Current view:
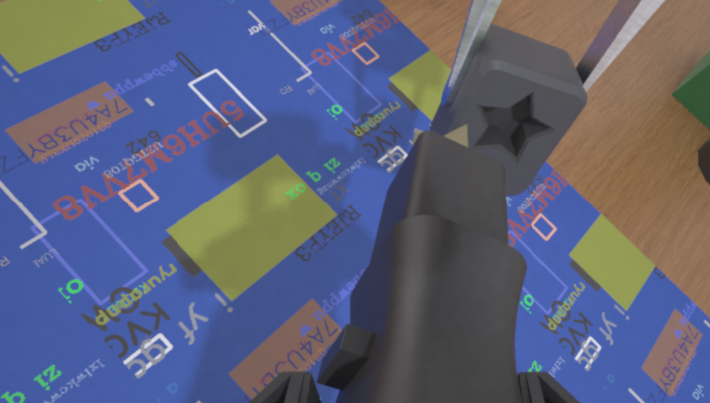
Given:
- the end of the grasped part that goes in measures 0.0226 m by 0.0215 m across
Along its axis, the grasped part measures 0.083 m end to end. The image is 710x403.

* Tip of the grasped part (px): (446, 154)
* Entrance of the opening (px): (510, 128)
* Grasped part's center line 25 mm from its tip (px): (439, 215)
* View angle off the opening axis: 38 deg
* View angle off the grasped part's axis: 36 deg
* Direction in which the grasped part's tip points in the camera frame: [0.11, -0.68, 0.72]
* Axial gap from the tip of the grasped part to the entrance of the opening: 27.8 mm
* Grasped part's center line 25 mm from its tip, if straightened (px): (450, 220)
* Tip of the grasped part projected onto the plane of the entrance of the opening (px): (442, 98)
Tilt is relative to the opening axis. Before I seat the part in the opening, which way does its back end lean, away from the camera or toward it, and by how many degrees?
Toward the camera, by 5 degrees.
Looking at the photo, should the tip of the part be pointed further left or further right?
It should be pointed further left.
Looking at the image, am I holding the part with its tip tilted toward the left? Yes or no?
No
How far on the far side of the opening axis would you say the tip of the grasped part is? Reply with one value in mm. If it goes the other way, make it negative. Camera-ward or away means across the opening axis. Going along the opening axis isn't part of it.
-16.6
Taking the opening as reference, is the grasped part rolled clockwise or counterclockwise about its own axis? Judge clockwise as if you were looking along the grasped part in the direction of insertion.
Clockwise
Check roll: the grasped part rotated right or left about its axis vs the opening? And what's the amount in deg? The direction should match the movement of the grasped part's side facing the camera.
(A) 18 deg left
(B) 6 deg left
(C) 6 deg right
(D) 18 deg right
C
